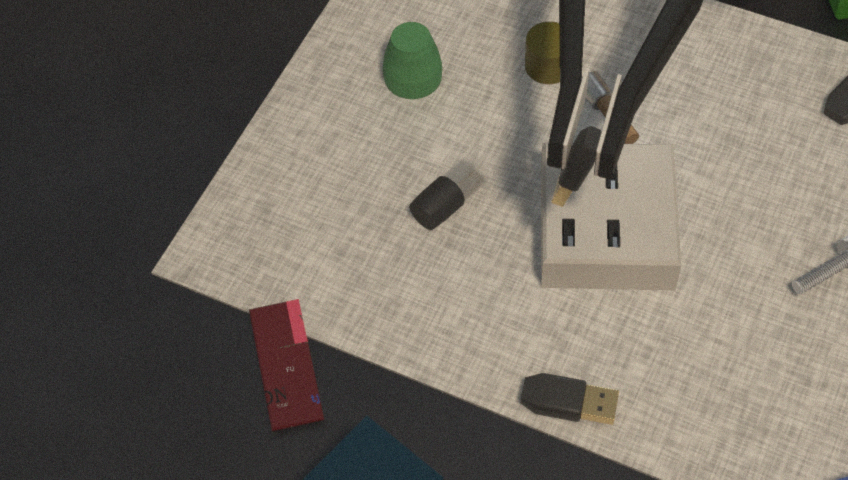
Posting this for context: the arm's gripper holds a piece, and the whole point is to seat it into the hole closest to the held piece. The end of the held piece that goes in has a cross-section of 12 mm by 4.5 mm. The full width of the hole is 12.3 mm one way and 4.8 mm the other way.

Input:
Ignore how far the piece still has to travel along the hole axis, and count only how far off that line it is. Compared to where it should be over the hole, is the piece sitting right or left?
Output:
left
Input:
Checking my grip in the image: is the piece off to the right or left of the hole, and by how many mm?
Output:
Left, 4.2 mm
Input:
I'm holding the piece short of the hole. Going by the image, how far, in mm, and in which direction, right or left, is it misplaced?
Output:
4.2 mm, left
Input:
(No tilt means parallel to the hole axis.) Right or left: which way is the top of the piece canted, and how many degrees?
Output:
Right, 15.6 degrees
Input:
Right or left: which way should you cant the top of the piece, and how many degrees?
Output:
Left, 15.6 degrees
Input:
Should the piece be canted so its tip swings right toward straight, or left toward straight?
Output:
Right
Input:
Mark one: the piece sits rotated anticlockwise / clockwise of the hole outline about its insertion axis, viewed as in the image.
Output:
clockwise
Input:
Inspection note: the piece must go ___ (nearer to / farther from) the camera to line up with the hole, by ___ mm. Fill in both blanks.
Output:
Farther from, 4.0 mm
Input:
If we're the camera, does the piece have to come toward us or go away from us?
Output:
away from us
